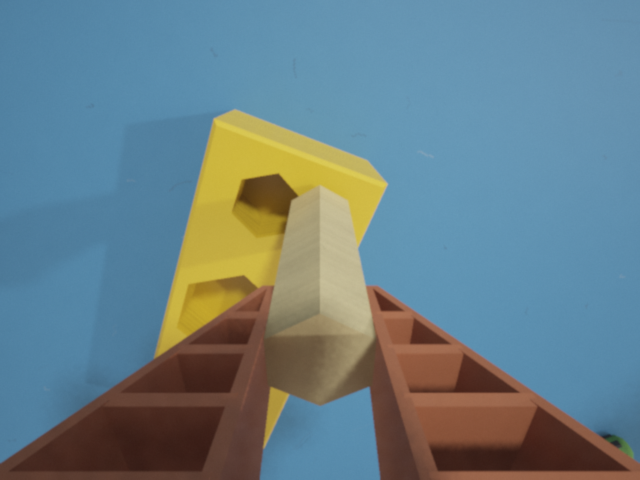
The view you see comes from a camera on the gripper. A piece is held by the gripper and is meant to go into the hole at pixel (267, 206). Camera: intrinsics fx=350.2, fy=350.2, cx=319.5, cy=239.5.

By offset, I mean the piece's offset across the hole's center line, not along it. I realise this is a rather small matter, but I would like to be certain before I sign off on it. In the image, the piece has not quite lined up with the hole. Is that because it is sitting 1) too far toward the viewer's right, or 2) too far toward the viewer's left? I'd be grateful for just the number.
1
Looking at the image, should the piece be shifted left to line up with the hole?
Yes
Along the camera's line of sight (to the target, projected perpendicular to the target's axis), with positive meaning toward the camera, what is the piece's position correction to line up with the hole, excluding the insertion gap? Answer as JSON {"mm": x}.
{"mm": 1}
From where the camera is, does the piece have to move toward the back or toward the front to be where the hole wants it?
front
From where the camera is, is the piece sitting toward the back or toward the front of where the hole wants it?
back
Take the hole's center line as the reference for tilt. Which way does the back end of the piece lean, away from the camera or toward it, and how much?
Away from the camera, 3 degrees.
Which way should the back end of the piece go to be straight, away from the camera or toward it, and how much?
Toward the camera, 3 degrees.
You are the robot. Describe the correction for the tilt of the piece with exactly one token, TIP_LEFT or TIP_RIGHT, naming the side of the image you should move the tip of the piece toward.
TIP_LEFT
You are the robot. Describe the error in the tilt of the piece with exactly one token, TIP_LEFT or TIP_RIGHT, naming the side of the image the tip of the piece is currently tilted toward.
TIP_RIGHT
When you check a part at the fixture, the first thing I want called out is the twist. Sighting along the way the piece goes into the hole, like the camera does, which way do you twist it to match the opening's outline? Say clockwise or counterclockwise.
clockwise
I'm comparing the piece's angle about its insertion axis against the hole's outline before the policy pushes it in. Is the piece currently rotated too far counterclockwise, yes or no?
Yes.
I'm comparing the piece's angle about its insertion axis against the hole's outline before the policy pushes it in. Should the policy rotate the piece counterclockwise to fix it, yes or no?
No.
